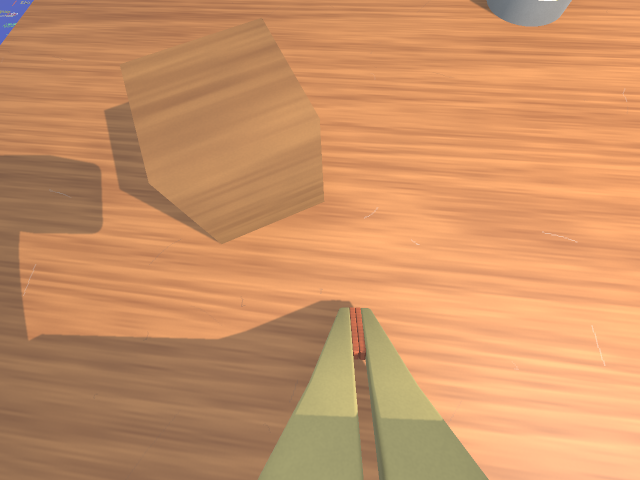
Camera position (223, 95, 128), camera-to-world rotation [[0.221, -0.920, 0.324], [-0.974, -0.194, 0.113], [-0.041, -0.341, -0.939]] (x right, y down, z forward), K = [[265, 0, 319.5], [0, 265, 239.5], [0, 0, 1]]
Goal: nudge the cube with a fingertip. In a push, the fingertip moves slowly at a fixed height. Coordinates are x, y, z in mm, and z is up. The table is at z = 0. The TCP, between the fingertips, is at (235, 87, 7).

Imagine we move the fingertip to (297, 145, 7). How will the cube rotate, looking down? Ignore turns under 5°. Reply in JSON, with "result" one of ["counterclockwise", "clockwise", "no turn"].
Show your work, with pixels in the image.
The push goes from (354, 310) to (268, 170).
In the image, it goes mostly up.
The center of mass is at (239, 144). Projected to the push's height, it's at (252, 172).
The push's line passes right of the center of mass.
Pushing up, right of the center of mass, turns it counterclockwise.
Answer: {"result": "counterclockwise"}
